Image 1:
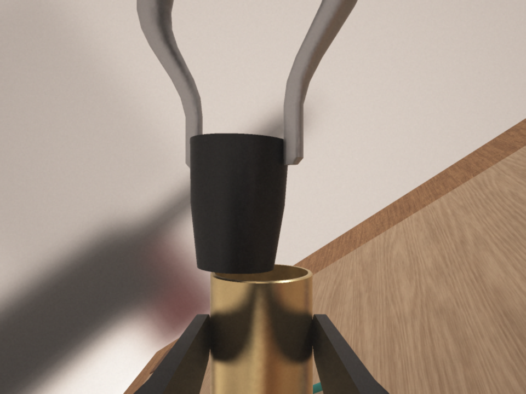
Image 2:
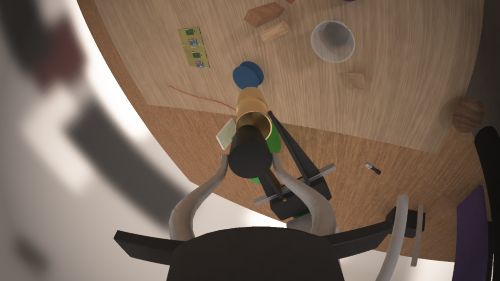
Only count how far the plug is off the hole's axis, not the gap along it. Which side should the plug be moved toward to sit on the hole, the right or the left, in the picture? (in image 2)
right

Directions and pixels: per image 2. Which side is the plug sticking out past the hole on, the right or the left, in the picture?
left

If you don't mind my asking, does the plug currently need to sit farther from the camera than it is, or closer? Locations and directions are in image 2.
closer
